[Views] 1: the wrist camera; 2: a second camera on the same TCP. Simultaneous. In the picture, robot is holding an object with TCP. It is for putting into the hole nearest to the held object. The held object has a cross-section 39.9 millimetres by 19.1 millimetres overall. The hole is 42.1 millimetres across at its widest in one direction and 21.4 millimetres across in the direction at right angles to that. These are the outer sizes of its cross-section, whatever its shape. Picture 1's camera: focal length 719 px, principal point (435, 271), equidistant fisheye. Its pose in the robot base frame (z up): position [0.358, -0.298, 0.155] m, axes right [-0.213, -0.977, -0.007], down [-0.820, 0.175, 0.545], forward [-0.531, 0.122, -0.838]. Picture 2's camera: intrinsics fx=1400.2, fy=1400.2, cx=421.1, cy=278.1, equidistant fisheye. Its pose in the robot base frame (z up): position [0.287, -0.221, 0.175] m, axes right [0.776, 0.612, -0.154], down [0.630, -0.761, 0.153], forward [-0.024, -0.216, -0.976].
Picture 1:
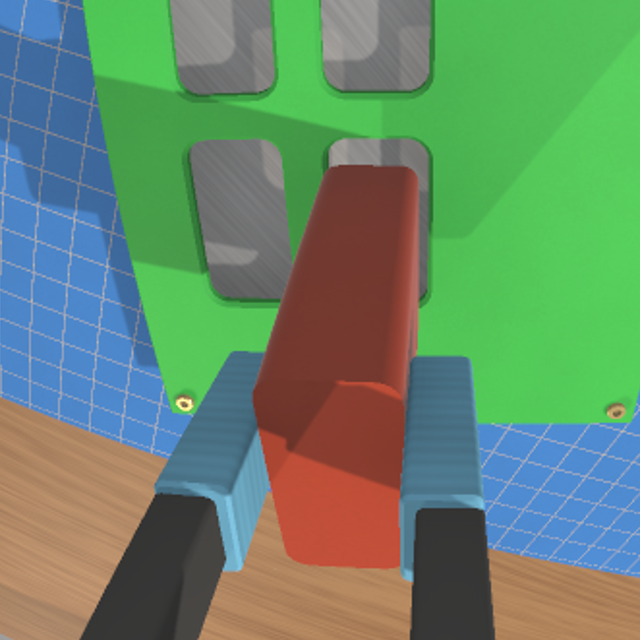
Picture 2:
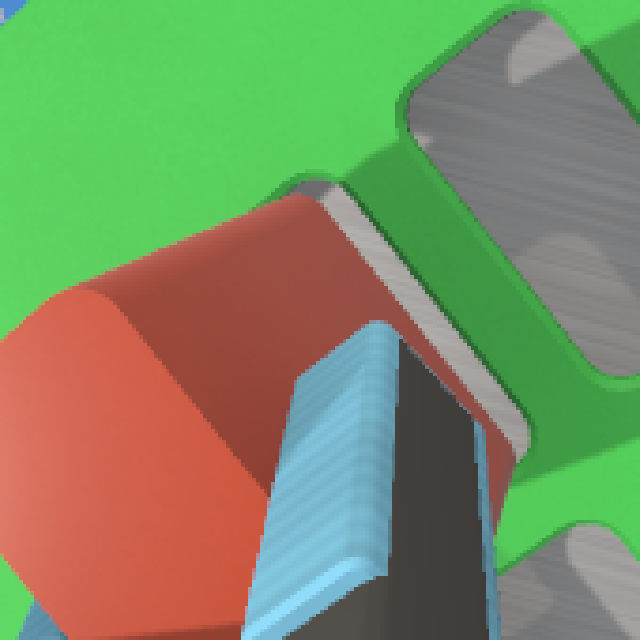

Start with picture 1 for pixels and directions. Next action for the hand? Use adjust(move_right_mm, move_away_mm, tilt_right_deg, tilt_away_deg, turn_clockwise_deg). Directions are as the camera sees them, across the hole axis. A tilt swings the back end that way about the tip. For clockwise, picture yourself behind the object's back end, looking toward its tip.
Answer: adjust(0.6, -0.1, 0, 0, 0)

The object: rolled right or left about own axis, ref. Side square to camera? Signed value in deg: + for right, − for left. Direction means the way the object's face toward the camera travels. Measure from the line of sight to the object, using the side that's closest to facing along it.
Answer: -10
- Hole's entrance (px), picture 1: (379, 229)
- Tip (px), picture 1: (372, 253)
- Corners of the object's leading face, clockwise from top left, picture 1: (321, 165), (418, 165), (418, 330), (333, 329)
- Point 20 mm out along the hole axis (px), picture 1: (371, 279)
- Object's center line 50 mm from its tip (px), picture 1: (346, 424)
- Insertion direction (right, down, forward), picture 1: [0.01, -0.54, 0.84]
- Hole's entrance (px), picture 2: (363, 360)
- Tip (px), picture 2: (350, 375)
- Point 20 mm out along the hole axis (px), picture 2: (326, 400)
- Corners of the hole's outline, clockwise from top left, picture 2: (186, 273), (321, 162), (545, 447), (404, 548)
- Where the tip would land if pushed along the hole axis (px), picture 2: (367, 356)
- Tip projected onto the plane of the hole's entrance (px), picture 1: (376, 229)
